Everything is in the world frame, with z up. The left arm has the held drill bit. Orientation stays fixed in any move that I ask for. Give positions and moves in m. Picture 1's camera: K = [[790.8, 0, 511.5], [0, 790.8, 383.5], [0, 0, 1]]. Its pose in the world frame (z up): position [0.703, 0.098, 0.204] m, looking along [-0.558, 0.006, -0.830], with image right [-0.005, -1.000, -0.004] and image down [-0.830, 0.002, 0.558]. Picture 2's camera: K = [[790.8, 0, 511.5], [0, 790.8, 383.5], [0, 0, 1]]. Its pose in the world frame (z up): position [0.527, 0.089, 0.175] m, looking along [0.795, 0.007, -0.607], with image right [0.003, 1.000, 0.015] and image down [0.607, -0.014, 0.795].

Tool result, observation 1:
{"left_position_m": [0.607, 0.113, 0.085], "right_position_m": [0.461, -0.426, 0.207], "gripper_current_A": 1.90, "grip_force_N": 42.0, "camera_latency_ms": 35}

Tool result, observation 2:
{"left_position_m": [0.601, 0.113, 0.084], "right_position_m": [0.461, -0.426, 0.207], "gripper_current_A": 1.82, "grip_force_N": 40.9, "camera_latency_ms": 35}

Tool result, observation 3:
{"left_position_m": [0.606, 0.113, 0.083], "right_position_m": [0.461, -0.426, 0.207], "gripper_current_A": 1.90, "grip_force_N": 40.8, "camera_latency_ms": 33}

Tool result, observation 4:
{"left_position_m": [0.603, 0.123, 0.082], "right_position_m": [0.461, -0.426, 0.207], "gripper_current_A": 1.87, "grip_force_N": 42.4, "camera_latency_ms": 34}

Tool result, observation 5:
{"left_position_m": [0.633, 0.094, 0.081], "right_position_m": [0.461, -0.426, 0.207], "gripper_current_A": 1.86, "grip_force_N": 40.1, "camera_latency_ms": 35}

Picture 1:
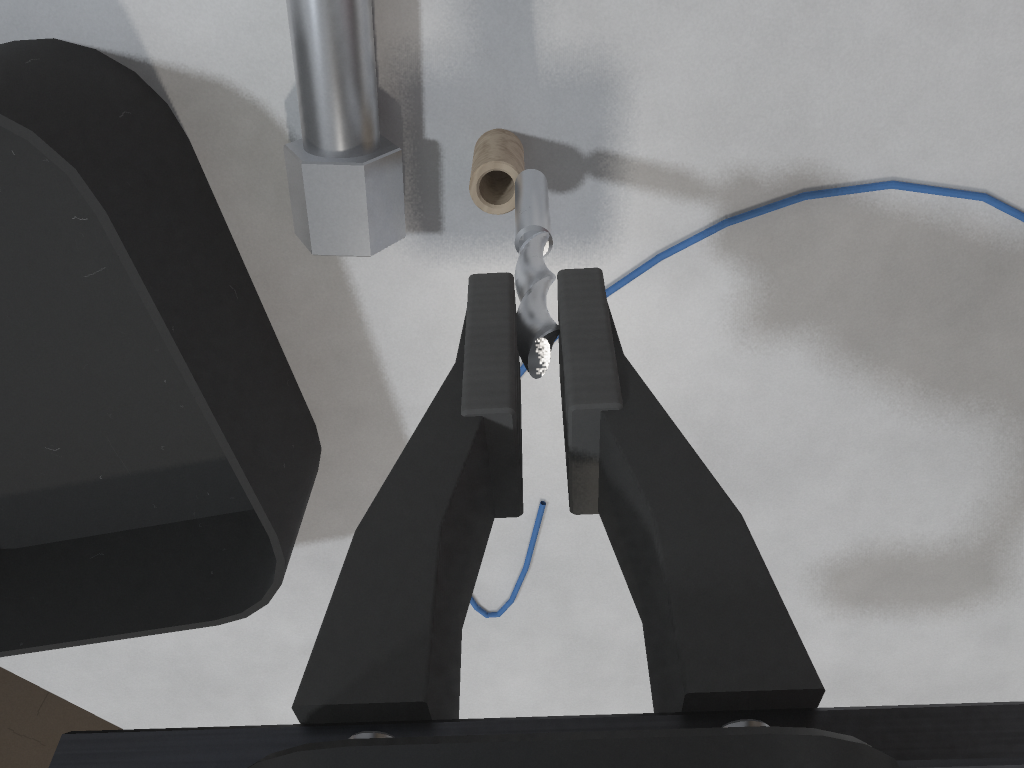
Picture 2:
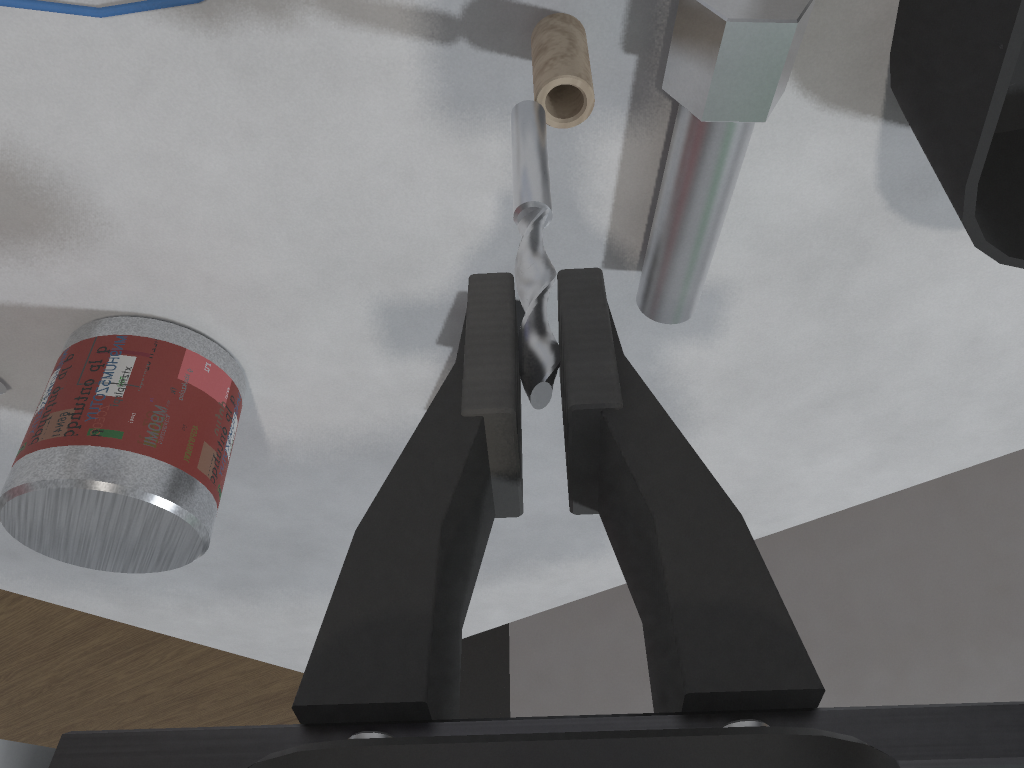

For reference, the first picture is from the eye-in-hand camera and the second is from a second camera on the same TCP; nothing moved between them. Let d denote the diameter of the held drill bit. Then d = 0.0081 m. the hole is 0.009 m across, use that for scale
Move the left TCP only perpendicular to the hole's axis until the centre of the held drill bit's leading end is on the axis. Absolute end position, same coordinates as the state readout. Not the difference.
[0.631, 0.102, 0.081]
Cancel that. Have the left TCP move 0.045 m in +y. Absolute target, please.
[0.633, 0.139, 0.081]
